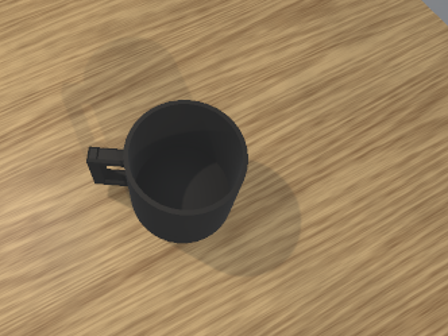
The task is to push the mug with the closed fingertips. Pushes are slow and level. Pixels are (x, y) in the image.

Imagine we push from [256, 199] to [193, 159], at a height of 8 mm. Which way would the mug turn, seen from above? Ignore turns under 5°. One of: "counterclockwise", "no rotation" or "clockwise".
counterclockwise

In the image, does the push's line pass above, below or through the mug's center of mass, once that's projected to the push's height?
Above it

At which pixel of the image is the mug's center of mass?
[175, 177]
